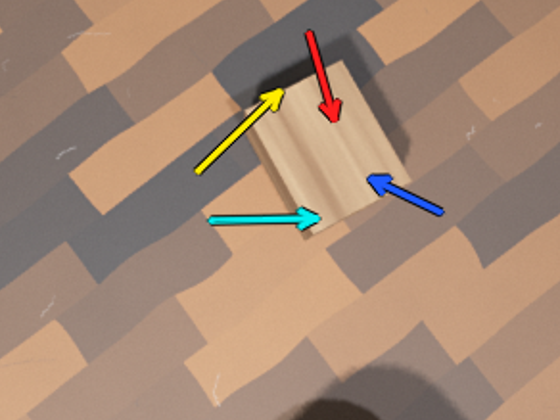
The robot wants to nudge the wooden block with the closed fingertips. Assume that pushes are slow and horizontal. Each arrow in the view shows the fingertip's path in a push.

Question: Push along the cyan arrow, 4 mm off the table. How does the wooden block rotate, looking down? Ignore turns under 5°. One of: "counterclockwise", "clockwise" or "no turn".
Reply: counterclockwise
